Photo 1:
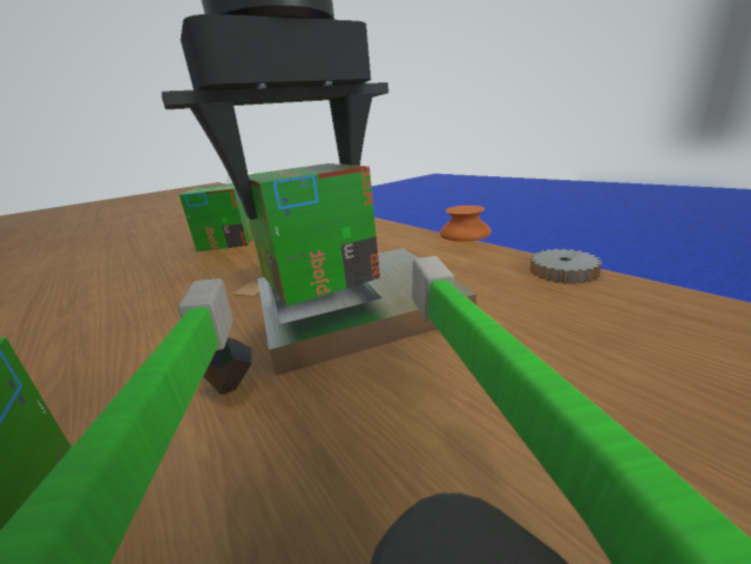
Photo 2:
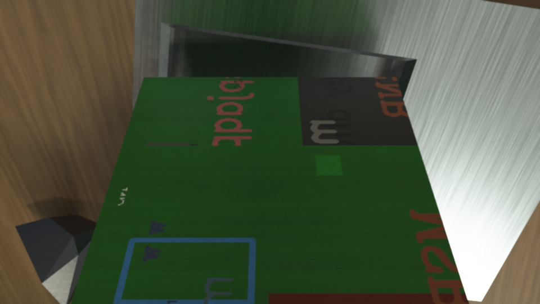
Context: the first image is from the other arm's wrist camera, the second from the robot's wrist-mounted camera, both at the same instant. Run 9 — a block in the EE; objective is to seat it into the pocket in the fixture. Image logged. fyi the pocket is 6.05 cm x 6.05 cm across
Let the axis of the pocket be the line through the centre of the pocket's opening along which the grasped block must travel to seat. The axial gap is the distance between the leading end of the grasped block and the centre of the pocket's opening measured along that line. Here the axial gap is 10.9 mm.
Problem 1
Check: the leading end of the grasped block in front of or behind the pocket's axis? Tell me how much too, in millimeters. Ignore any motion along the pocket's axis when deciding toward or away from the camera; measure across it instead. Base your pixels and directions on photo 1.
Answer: In front, 2 mm
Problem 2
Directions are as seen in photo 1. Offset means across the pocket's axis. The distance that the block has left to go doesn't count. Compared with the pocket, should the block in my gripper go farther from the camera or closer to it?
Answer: It should go farther from the camera.
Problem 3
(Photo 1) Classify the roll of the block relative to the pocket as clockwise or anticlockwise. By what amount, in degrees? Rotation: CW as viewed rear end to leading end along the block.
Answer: Anticlockwise, 9°
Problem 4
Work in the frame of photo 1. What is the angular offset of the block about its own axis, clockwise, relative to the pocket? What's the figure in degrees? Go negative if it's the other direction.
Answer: -9
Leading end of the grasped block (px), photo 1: (318, 277)
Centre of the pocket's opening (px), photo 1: (320, 291)
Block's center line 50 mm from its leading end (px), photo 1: (305, 200)
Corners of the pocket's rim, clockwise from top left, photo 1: (271, 285), (350, 267), (378, 297), (280, 322)
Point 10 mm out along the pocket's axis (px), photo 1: (318, 277)
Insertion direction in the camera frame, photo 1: [0.09, 0.91, 0.39]
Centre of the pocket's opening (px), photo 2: (271, 143)
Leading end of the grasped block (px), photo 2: (269, 173)
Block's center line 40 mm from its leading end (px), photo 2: (269, 292)
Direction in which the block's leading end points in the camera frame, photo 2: [0.00, -0.61, 0.79]
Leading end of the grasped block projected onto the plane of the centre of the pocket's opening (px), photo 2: (269, 148)
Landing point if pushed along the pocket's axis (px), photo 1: (321, 292)
